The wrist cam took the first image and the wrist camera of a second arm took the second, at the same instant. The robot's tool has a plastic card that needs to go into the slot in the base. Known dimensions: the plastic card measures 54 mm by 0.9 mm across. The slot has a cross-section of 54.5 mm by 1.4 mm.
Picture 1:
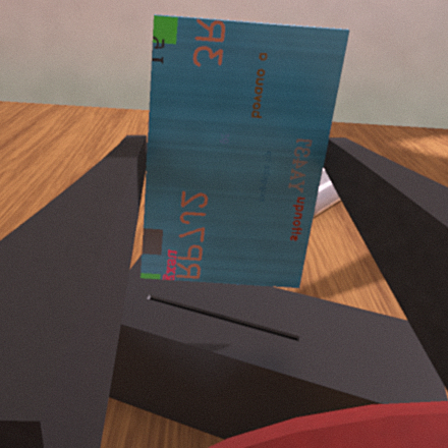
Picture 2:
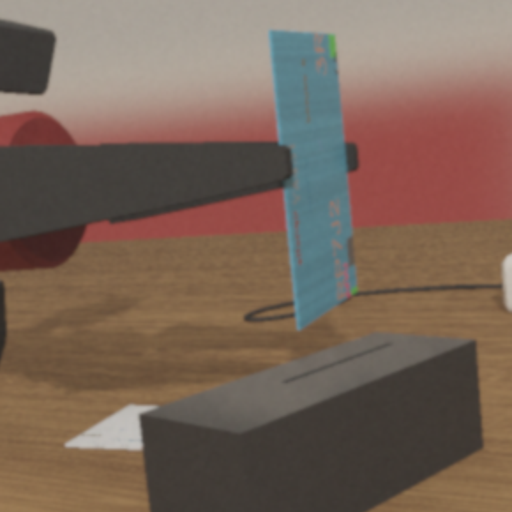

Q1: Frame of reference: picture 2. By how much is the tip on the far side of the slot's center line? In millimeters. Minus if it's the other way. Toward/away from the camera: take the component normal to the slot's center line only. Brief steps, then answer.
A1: Picture 2: tip at [329, 309], slot at [340, 361]
Picture 1: tip at [220, 282], slot at [219, 316]
Let g be the gap along the axis, d the offset away from picture 2's camera, and s the offset to the right in picture 2
s ≈ -1.9 mm
In picture 2 it looks 16.6 mm out along the axis: 0.97 g + 0.23 d = 16.6
In picture 1 it looks -0.8 mm across the axis (right is positive): -0.88 d - 0.47 s = -0.8
Solving: g = 16.7 mm, d = 1.9 mm
Answer: +1.9

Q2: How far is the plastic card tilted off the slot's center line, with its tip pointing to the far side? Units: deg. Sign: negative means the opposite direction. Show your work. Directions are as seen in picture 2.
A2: If it were straight, the plastic card would be seen about 80° from end-on
It's seen about 78° from end-on
Its rear end leans 80 - 78 = 2° to the near side, so its tip points to the far side
Answer: +2

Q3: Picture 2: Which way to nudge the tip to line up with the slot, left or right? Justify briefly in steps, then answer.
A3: Tip at [329, 309], slot at [340, 361]
Gap along the axis ≈ 16.6 mm
Pushed straight in, it lands at [334, 360]
Its miss has a component of 6.2 px left
Scale that way ≈ 3.19 px/mm
Offset = 6.2 / 3.19 = 1.9 mm
Answer: right

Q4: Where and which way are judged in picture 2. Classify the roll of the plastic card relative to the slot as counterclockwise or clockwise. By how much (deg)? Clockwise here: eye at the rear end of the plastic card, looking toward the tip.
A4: counterclockwise, 19 deg
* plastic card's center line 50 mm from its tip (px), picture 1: [237, 144]
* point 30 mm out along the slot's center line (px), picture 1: [226, 244]
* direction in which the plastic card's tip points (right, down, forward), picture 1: [-0.07, 0.94, 0.32]
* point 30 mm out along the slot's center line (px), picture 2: [332, 268]
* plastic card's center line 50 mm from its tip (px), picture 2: [315, 151]
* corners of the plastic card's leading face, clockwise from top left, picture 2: [299, 329], [353, 292], [356, 292], [301, 329]
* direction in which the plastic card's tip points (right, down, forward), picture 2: [0.12, 0.98, 0.16]
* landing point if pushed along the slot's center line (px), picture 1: [216, 321]

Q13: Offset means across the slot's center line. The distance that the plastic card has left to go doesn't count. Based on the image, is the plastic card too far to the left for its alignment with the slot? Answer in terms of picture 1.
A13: Yes

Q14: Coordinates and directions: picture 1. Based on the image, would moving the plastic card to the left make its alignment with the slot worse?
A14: Yes
